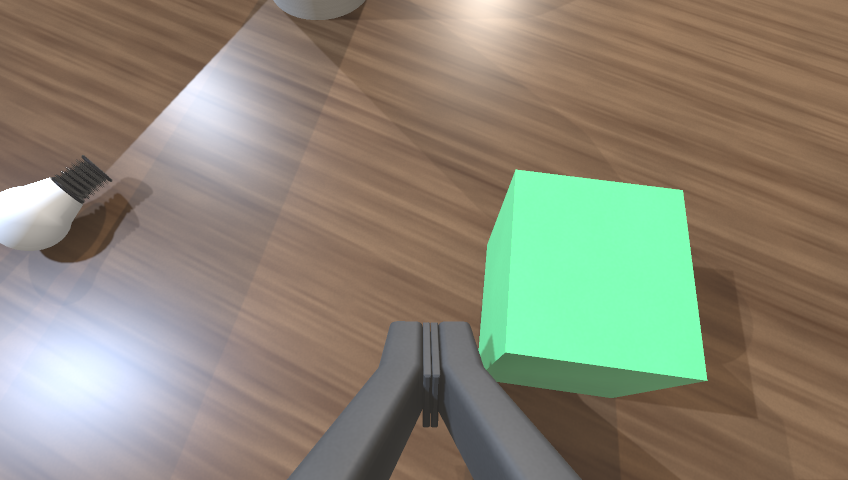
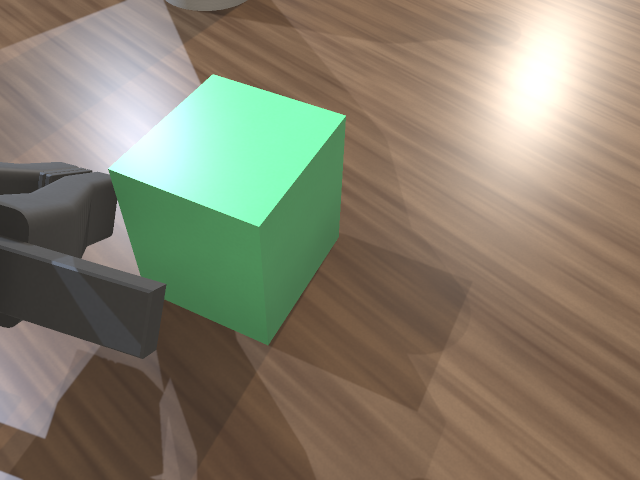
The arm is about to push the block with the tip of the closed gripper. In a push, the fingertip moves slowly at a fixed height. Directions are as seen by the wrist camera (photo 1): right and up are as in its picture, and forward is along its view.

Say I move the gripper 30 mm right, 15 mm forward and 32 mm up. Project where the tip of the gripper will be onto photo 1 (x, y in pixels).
(520, 237)

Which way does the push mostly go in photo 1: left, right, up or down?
up

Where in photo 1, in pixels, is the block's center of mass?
(568, 294)

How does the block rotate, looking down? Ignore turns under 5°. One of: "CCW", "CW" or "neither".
CW

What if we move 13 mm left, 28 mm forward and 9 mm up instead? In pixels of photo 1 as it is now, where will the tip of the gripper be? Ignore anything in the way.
(393, 301)

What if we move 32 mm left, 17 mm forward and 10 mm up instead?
(330, 304)
